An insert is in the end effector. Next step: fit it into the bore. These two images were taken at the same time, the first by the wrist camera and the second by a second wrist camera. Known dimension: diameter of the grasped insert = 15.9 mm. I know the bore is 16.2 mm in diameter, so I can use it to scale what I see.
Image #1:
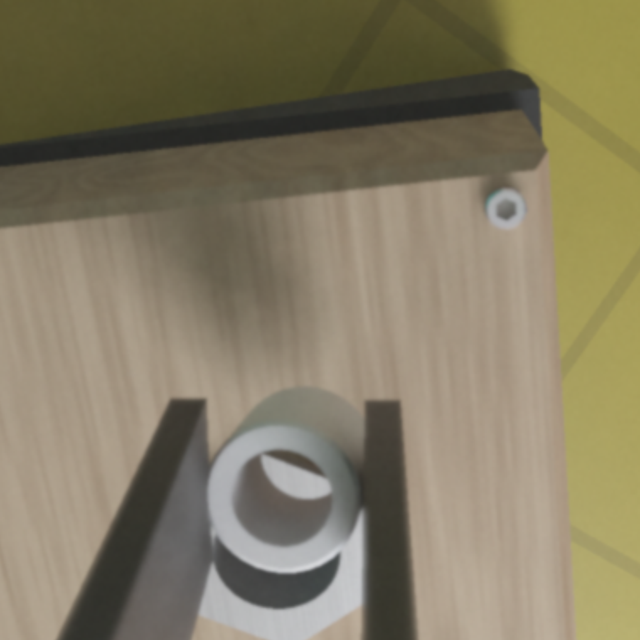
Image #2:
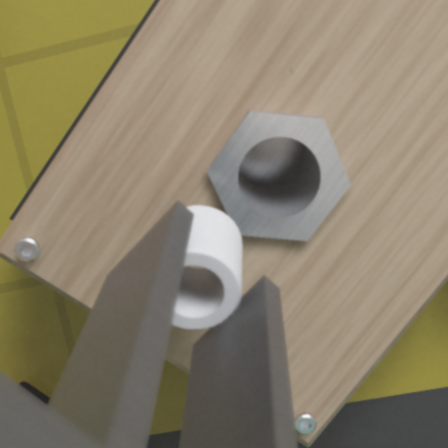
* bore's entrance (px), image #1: (276, 554)
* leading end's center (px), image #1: (306, 455)
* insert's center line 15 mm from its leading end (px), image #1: (283, 494)
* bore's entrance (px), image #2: (279, 178)
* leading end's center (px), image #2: (199, 244)
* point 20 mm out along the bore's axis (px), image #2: (290, 203)
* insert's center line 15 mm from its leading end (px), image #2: (194, 287)
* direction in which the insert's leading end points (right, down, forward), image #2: [-0.01, -0.46, 0.89]
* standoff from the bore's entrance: 0.009 m
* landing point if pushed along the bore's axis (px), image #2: (199, 230)
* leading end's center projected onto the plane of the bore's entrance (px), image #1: (310, 422)
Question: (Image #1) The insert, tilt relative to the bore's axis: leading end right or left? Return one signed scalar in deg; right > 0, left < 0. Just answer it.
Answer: 7.0
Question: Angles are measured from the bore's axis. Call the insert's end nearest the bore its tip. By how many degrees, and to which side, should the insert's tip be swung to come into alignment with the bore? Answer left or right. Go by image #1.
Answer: 7.0 degrees, left
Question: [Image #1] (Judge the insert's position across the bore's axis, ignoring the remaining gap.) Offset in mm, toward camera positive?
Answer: 19 mm
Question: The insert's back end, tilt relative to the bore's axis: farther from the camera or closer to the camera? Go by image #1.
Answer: closer
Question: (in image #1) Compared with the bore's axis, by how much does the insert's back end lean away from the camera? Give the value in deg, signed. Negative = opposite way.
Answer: -9.1
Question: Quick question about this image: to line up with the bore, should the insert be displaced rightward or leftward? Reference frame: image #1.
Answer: It should be displaced leftward.
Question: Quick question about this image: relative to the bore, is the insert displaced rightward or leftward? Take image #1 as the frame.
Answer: It's displaced rightward.
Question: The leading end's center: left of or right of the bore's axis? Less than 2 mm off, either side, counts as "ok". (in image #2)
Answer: left
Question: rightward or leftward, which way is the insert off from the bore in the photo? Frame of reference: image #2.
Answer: leftward
